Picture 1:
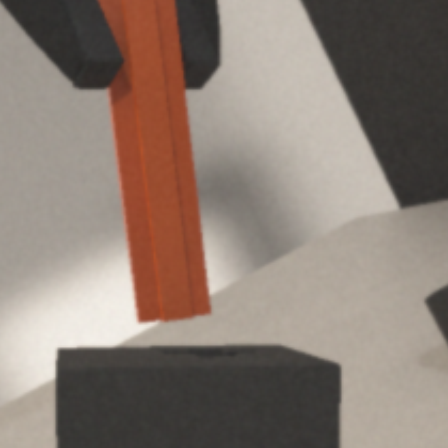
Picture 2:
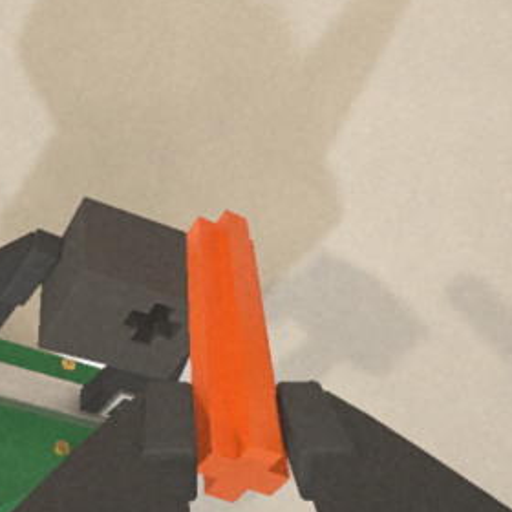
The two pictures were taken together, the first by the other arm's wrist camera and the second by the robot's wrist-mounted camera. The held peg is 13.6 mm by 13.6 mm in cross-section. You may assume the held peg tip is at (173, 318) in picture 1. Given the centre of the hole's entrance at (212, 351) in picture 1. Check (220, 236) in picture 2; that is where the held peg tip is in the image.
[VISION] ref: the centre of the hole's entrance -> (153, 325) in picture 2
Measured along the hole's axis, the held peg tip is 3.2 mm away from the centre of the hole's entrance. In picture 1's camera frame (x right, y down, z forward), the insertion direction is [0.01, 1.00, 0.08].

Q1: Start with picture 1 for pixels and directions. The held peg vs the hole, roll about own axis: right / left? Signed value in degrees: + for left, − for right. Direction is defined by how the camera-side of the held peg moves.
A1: 0

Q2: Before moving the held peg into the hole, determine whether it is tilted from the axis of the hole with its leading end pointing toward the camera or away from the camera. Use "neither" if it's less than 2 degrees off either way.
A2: neither

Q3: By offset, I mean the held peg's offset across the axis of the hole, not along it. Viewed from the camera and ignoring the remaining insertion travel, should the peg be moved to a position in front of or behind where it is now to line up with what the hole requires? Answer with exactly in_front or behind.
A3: in_front

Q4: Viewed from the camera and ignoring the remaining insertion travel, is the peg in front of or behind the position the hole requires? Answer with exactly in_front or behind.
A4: behind

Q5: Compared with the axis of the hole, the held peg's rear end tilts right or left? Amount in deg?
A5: left, 7 degrees

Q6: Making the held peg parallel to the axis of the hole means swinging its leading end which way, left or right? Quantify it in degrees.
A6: left, 7 degrees

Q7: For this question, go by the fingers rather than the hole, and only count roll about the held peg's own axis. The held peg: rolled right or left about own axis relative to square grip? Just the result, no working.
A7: left

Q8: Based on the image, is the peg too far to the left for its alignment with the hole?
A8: Yes

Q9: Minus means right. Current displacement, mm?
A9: 6.3 mm
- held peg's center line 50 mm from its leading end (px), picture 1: (140, 46)
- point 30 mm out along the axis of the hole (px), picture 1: (212, 144)
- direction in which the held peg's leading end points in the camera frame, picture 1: [0.13, 0.99, 0.09]
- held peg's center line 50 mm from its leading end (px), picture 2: (237, 423)
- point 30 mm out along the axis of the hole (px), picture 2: (165, 429)
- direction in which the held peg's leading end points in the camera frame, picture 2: [-0.02, -0.60, 0.80]
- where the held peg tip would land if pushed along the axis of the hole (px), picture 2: (217, 227)
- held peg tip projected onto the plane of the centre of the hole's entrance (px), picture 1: (173, 335)
